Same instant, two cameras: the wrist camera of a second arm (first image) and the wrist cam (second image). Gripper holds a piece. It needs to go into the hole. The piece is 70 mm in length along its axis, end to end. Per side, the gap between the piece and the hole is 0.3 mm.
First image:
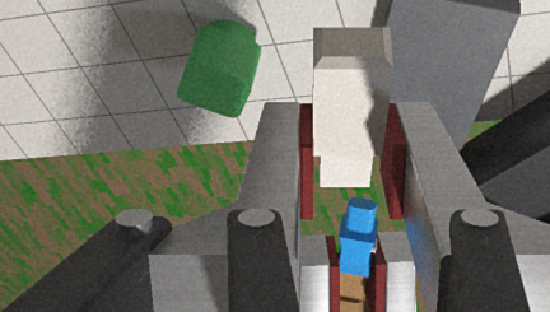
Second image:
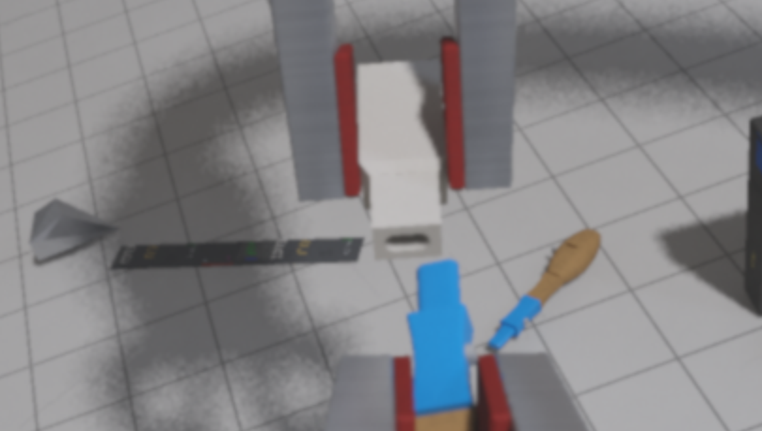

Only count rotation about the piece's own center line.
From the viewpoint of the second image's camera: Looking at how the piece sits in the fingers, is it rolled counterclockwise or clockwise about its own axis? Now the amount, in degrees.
Counterclockwise, 15.1°
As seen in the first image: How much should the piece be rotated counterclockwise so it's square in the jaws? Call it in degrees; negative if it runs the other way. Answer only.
15.1
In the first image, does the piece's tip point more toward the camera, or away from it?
Toward
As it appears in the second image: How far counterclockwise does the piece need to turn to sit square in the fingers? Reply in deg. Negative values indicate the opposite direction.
-15.1
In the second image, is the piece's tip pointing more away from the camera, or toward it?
Away
